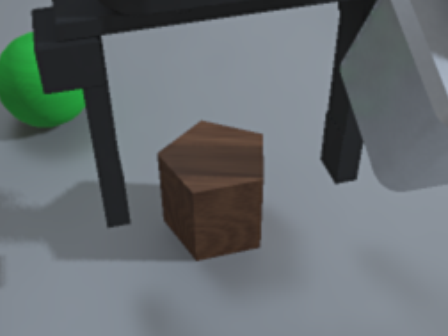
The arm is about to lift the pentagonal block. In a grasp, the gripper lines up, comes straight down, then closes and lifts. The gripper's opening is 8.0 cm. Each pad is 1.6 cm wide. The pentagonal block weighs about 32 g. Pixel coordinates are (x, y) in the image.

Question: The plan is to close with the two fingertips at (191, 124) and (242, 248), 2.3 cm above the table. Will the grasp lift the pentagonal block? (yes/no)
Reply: yes
